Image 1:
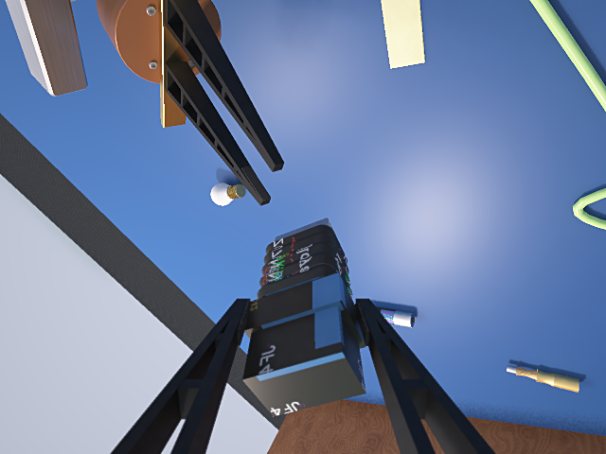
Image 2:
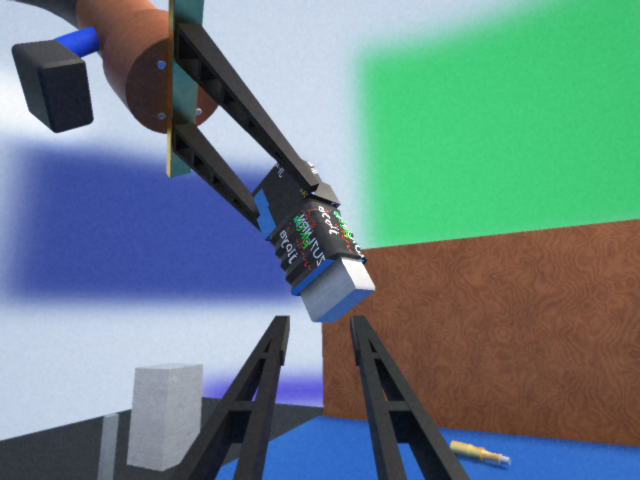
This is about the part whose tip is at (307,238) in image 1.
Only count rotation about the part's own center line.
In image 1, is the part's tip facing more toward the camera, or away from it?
away
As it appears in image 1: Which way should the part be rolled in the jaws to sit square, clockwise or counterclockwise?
clockwise
